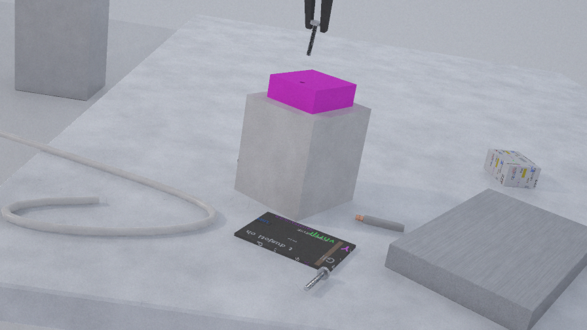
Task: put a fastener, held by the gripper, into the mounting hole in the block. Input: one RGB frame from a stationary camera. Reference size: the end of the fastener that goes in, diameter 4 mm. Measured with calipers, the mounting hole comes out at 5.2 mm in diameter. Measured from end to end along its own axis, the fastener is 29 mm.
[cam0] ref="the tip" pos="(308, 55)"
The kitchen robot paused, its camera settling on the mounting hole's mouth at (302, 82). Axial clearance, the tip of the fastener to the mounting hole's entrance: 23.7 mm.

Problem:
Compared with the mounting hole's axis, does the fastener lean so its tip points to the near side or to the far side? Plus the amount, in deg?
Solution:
Hard to tell from this view: somewhere between 23.0° to the near side and 7.0° to the far side. A closer look or another angle would help.

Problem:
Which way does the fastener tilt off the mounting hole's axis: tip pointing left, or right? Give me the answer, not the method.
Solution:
left

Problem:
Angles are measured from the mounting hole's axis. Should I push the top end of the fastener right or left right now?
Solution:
Left

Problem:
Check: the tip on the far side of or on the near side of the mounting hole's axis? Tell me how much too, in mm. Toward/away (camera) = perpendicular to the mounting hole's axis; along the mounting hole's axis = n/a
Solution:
Can't tell exactly from this view: probably between 6.0 mm to the near side and 9.0 mm to the far side. A closer look or another angle would help.

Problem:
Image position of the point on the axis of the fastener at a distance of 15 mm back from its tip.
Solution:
(312, 38)

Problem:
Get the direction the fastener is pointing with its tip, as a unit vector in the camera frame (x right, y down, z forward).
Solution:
[-0.22, 0.90, 0.39]

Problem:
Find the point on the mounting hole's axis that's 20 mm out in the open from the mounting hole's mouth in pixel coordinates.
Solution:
(306, 59)

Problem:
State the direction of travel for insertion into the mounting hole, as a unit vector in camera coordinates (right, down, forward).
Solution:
[-0.16, 0.92, 0.36]

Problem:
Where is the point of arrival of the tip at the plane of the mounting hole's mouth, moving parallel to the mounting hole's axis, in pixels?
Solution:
(303, 82)
